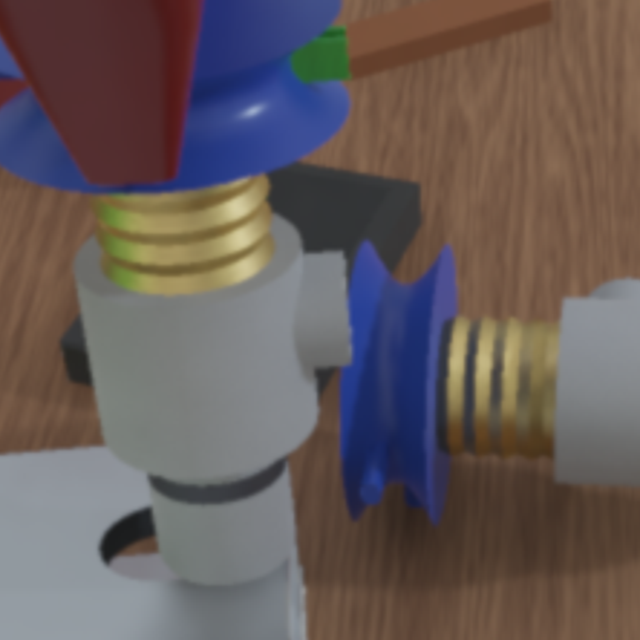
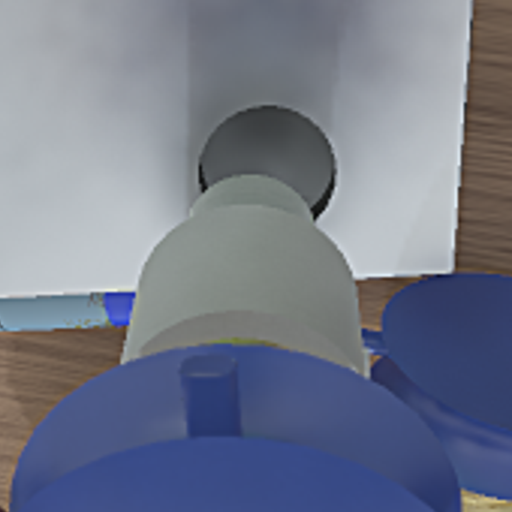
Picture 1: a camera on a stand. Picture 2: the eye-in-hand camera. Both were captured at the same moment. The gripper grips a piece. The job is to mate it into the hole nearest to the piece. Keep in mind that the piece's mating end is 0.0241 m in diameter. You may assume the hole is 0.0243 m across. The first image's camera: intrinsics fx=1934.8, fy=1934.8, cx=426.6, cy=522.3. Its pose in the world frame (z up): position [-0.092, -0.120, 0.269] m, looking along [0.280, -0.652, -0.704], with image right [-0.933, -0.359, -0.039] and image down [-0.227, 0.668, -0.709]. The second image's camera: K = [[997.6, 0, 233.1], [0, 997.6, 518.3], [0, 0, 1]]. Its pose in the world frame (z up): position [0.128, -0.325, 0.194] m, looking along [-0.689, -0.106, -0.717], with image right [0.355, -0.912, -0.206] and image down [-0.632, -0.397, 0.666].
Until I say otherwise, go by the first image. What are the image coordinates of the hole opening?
(166, 540)

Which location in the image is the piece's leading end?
(228, 546)

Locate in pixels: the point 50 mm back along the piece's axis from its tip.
(193, 296)

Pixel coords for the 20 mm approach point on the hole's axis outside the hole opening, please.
(151, 446)

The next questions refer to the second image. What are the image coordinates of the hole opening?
(267, 175)

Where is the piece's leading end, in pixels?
(250, 235)

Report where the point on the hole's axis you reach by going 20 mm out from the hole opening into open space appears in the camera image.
(266, 227)

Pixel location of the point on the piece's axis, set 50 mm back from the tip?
(242, 391)

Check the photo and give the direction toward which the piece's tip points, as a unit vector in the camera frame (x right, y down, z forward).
[0.04, -0.67, 0.74]

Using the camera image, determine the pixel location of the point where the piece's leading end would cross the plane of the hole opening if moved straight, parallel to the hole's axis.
(250, 235)

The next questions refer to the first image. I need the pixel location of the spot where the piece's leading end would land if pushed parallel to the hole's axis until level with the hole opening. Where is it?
(228, 547)

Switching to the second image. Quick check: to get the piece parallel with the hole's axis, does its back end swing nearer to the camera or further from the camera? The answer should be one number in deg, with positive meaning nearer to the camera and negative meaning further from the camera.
0

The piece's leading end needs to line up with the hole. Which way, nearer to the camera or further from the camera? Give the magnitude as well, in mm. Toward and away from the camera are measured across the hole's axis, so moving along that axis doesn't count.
nearer, 11.3 mm

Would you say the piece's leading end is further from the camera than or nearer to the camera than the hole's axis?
further

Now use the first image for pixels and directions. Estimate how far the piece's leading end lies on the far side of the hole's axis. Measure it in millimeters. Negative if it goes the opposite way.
-4.9

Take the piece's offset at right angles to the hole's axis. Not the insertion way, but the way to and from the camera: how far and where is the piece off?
4.9 mm too close to the camera

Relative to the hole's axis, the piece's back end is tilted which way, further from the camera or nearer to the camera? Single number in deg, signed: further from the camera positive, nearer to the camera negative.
0
